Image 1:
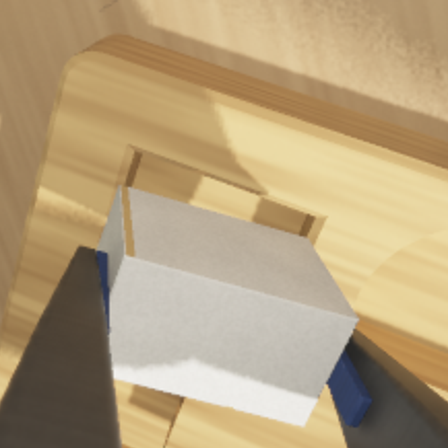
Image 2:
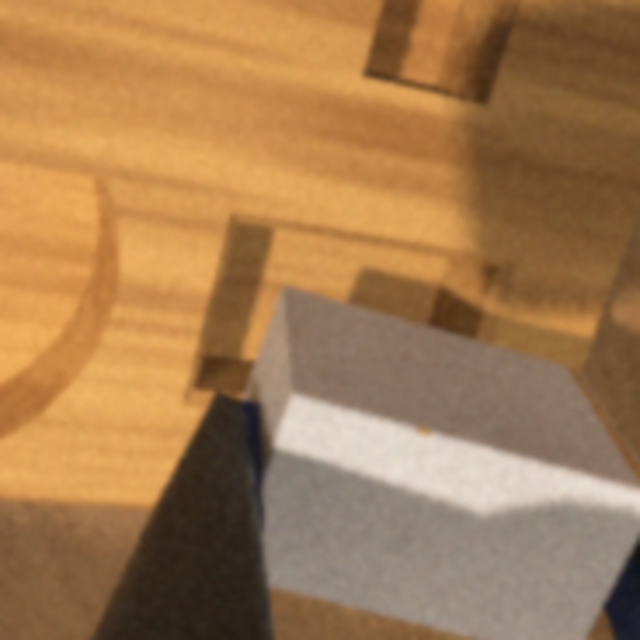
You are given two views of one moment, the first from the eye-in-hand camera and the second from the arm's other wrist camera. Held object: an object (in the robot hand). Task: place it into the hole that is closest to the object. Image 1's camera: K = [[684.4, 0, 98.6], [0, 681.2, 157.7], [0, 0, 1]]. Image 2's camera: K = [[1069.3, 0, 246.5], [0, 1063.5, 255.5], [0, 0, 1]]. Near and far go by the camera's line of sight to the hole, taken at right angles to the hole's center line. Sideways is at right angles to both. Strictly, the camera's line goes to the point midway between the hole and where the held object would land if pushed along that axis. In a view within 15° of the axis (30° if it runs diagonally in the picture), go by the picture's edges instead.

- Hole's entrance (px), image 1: [204, 233]
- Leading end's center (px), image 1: [195, 259]
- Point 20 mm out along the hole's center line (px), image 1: [189, 273]
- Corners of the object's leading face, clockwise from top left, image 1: [119, 183], [307, 237], [265, 328], [85, 280]
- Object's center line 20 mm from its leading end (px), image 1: [209, 309]
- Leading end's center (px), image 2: [401, 402]
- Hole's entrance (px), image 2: [355, 330]
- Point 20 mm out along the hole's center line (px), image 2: [412, 386]
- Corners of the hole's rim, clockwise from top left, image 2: [241, 226], [505, 269], [455, 421], [197, 395]
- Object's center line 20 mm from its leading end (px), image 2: [423, 480]
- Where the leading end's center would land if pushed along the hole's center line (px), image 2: [349, 349]
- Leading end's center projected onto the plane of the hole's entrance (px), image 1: [208, 222]
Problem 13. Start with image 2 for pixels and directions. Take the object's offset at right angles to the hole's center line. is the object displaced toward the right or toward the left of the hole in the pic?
toward the left
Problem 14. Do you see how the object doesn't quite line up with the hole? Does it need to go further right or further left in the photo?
It needs to go further right.
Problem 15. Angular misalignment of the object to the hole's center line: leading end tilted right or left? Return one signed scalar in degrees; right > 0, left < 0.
13
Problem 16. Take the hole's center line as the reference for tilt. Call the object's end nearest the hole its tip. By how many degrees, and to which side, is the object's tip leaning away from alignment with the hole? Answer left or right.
13 degrees, right
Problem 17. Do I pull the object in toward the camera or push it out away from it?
Pull it in toward the camera, 2 mm.
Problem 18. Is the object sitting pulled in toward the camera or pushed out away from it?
Pushed out away from the camera, 2 mm.
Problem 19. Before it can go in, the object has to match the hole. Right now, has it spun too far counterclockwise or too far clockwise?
clockwise
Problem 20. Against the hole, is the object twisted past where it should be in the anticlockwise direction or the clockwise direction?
clockwise
